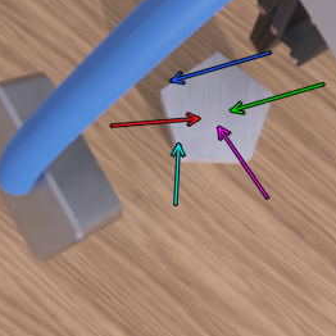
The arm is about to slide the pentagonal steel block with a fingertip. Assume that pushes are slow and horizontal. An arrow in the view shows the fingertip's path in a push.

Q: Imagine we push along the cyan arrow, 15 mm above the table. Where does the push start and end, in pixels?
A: From (175, 204) to (178, 144)

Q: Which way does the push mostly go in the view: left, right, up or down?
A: up

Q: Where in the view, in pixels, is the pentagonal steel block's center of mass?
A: (213, 115)

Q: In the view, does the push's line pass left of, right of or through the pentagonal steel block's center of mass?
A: Left of it

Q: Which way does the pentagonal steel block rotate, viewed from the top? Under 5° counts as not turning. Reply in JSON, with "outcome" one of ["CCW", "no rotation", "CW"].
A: {"outcome": "CW"}
